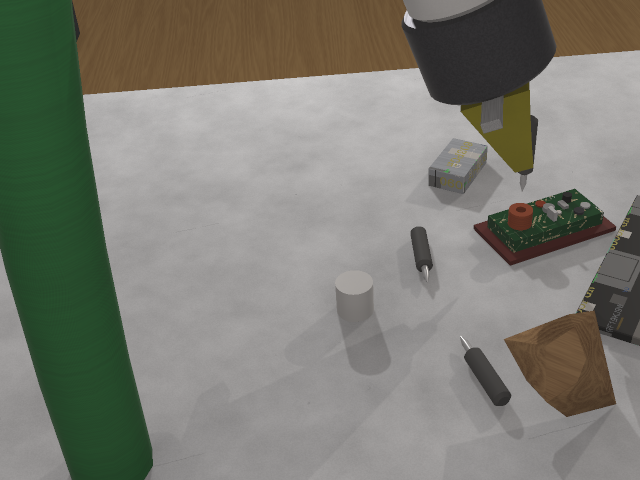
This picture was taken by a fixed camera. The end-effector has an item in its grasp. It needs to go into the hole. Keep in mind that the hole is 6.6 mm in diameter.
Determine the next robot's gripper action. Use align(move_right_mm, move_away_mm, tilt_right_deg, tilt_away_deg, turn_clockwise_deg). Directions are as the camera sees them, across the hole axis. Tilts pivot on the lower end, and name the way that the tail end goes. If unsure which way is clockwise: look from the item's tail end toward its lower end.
align(0.4, -0.8, 0, 0, 0)
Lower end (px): [522, 191]
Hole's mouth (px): [521, 209]
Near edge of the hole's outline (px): [520, 212]
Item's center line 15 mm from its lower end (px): [524, 171]
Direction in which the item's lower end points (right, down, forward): [0.06, 0.79, 0.61]
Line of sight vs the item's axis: 56°
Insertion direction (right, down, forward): [0.06, 0.80, 0.60]
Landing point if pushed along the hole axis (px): [520, 208]
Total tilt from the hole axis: 0°
